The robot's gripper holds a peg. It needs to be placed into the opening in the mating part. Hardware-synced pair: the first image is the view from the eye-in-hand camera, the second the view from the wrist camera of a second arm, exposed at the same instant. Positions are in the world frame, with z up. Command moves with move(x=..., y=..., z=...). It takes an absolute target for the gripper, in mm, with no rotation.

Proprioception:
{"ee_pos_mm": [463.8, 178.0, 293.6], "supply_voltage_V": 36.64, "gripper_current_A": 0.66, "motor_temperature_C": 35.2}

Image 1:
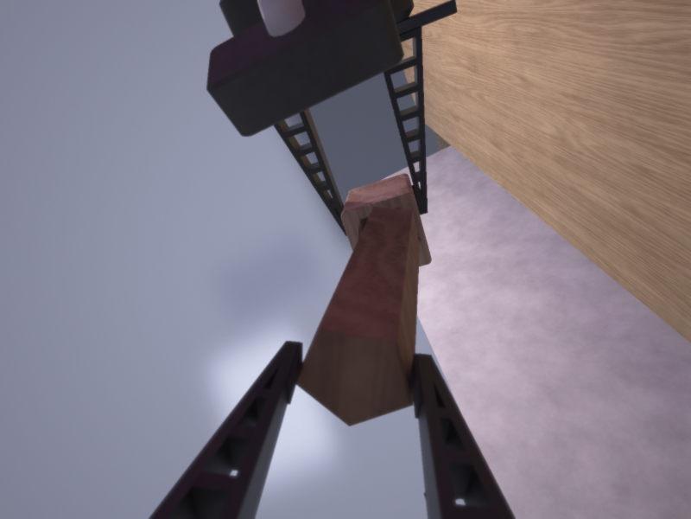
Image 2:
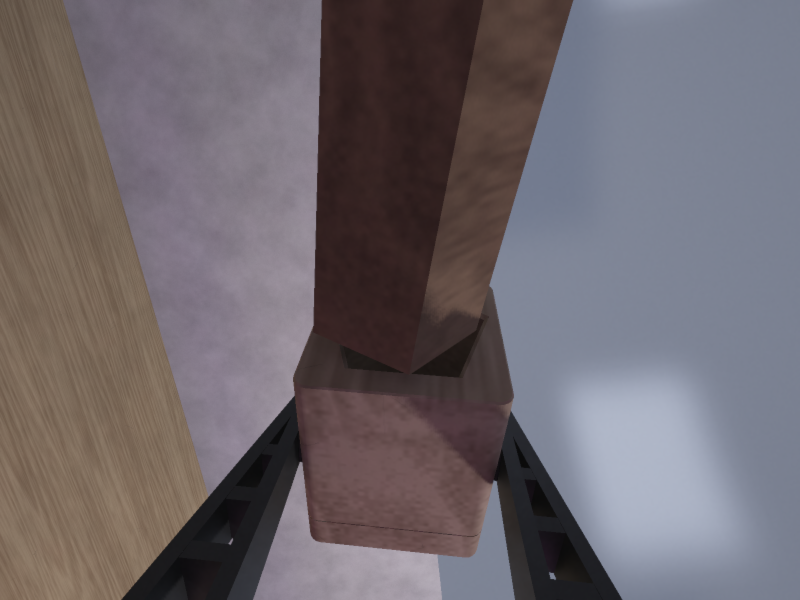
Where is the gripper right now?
[463.8, 178.0, 293.6]
